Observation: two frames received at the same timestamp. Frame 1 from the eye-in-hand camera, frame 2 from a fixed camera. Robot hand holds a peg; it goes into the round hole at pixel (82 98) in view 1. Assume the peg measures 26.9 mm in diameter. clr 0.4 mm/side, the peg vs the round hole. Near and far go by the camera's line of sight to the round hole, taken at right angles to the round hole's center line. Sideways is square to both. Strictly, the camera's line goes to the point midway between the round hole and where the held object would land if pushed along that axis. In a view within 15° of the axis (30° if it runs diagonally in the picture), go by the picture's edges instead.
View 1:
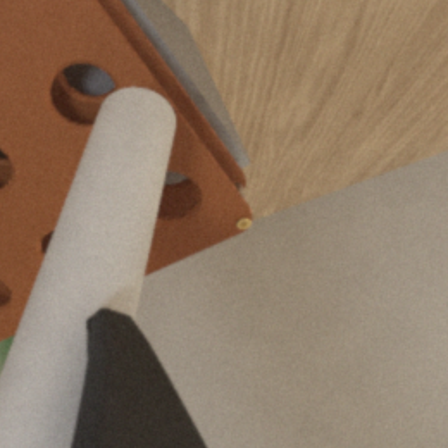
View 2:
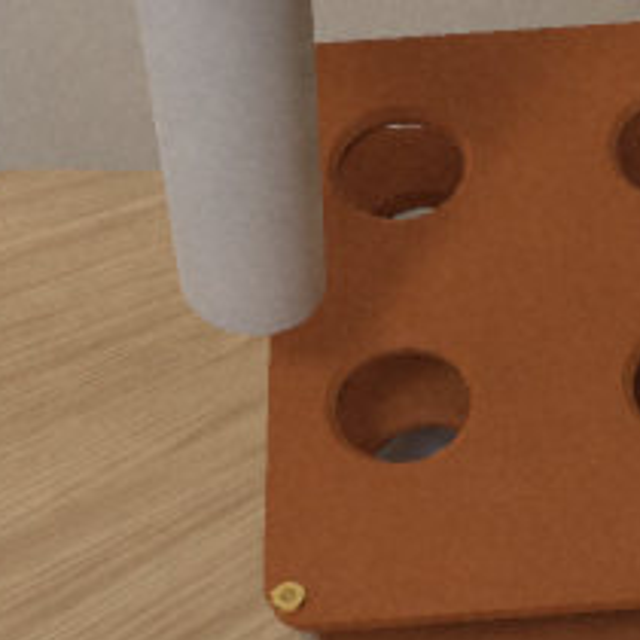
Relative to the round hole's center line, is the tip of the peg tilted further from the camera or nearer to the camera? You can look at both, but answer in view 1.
Nearer
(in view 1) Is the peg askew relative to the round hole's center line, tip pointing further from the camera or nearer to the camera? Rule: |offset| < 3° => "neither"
Nearer
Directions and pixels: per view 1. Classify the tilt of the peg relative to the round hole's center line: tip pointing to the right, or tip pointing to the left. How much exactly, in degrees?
5° right
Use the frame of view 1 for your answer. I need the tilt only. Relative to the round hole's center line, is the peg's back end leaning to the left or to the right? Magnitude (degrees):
5° left
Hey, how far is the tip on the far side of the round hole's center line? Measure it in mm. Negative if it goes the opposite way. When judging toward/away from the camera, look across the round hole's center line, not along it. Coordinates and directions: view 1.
-11.2
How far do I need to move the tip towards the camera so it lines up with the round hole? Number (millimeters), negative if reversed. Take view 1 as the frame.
-11.2
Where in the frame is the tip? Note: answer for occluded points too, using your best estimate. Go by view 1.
[137, 118]
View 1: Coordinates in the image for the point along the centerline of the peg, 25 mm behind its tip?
[123, 165]
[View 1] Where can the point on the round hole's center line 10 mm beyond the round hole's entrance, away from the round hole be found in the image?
[79, 109]
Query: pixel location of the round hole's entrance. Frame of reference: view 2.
[401, 399]
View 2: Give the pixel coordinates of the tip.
[254, 283]
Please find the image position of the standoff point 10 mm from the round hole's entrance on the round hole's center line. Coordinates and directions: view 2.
[392, 371]
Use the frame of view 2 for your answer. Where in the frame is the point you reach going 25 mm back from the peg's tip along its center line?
[244, 189]
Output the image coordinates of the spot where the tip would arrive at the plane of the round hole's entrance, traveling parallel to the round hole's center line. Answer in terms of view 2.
[290, 369]
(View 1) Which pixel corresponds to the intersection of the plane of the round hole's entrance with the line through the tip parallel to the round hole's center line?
[141, 84]
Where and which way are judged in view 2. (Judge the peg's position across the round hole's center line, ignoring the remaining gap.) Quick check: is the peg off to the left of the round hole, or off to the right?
It's off to the left.
